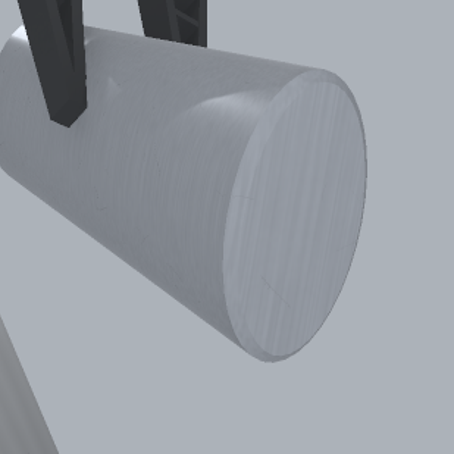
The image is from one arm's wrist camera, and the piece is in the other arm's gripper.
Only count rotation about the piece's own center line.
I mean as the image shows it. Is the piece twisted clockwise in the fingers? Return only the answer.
No

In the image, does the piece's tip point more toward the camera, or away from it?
Toward

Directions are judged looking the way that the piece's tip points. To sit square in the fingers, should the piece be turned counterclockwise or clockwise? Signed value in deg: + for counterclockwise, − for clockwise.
17.2

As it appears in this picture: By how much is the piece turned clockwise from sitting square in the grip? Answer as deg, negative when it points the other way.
-17.2

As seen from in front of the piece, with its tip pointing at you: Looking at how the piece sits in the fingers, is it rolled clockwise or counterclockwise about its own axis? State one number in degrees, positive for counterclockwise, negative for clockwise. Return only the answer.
17.2
